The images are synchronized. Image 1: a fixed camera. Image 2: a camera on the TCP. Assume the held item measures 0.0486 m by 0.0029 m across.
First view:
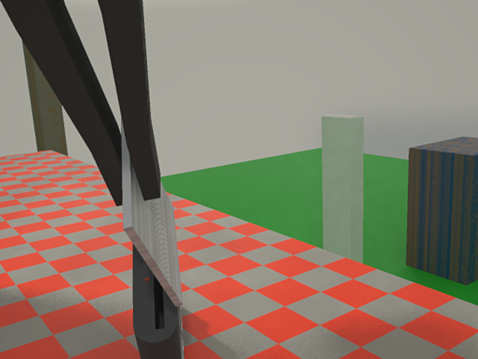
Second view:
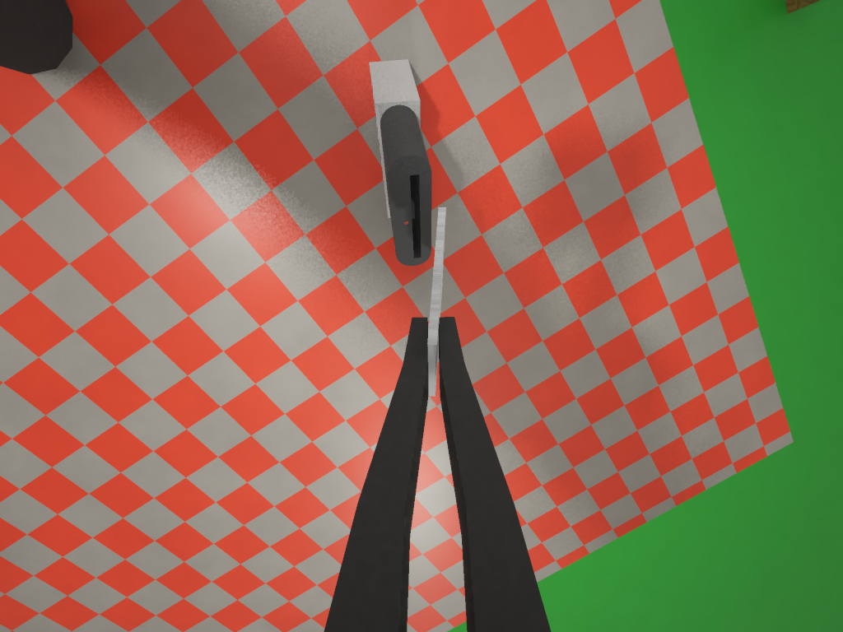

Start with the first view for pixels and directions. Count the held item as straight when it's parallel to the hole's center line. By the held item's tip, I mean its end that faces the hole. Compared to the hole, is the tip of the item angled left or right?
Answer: Right.

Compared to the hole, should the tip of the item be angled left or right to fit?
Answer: Left.

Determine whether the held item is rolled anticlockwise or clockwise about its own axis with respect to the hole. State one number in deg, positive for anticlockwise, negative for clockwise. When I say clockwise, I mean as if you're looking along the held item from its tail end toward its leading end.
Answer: 0

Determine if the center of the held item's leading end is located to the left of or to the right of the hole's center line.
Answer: Right

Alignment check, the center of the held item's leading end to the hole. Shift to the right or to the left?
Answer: Left

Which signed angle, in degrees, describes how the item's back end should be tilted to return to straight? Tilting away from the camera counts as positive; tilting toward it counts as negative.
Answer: +4°

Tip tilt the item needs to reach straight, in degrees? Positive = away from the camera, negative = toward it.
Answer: -4°

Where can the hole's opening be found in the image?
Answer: x=157, y=278

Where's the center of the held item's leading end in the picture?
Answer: x=174, y=253

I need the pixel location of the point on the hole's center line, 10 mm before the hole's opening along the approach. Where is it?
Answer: x=156, y=266

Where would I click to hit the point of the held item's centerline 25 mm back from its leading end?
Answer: x=157, y=222

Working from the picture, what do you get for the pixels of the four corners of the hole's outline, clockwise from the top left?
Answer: x=151, y=235, x=160, y=234, x=164, y=328, x=155, y=329

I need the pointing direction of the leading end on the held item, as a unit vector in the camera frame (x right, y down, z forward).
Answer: [0.16, 0.59, 0.79]

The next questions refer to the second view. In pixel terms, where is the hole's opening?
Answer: x=416, y=221

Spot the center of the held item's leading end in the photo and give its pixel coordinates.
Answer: x=440, y=248

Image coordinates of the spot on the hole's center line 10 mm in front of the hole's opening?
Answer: x=419, y=235

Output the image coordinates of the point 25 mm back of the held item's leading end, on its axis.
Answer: x=437, y=294

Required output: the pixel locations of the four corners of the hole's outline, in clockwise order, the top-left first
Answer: x=409, y=175, x=419, y=174, x=421, y=257, x=413, y=258

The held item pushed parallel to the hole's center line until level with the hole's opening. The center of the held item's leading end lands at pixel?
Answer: x=433, y=220

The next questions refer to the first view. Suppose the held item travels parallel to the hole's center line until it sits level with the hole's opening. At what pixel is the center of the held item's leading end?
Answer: x=176, y=278

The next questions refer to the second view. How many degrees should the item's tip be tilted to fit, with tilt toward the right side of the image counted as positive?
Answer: -13°

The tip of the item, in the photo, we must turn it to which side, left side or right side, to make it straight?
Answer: left
